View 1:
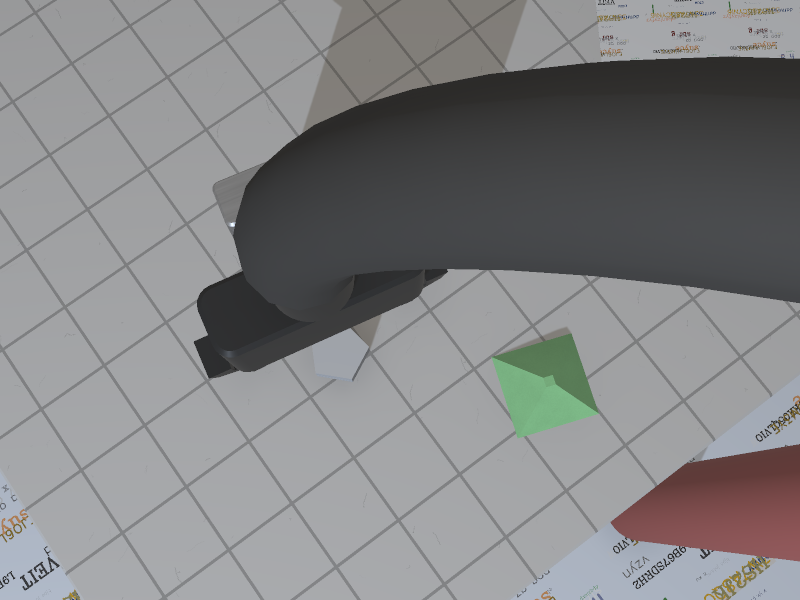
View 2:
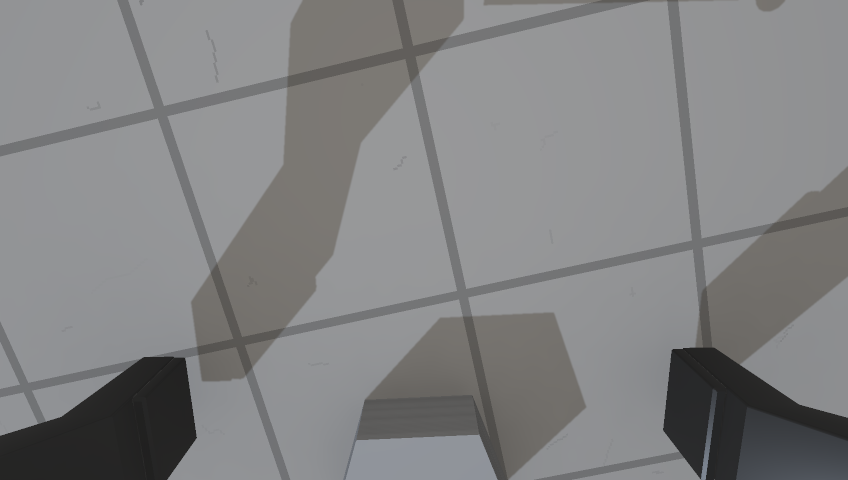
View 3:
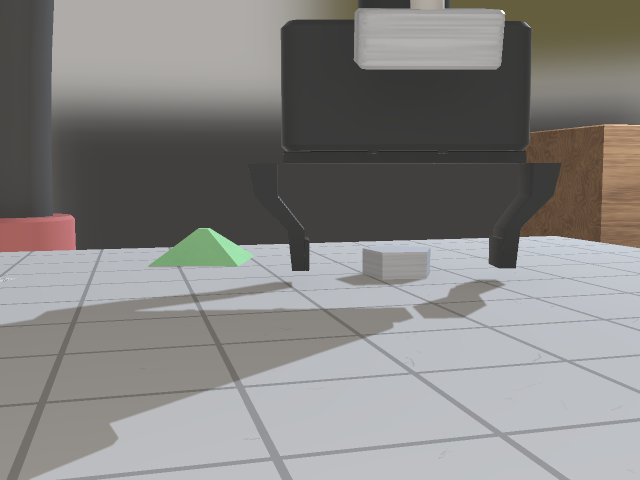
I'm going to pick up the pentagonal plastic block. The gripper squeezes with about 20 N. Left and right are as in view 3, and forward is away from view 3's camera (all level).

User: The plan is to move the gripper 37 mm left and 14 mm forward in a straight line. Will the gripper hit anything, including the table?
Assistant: Yes.
